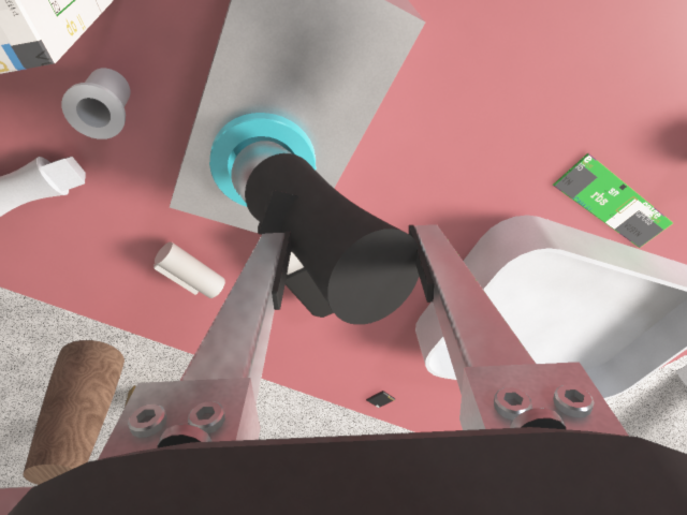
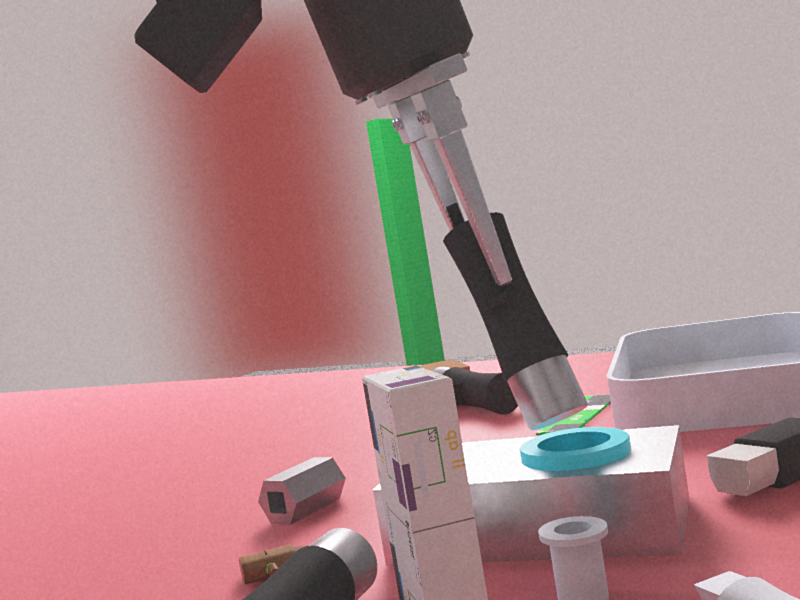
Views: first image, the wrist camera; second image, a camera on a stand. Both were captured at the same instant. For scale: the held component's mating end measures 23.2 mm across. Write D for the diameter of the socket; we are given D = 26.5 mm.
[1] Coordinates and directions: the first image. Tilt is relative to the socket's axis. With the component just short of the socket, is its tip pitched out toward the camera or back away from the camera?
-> Back away from the camera

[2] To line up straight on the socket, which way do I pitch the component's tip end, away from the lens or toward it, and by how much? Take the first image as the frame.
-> Toward the lens, 14°

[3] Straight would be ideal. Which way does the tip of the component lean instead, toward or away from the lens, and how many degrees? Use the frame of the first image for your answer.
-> Away from the lens, 14°

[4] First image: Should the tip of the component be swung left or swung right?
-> It should be swung right.

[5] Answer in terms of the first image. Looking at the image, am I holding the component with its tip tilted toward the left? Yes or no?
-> Yes

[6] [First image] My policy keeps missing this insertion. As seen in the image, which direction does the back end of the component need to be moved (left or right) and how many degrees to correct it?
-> Left, 20 degrees

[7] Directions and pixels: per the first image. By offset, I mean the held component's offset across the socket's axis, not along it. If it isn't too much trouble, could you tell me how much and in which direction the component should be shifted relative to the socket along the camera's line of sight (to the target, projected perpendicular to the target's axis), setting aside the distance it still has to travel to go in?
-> 3.9 mm away from the camera

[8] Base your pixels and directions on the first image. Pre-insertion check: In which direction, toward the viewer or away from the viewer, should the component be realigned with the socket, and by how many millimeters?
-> Away from the viewer, 3.9 mm
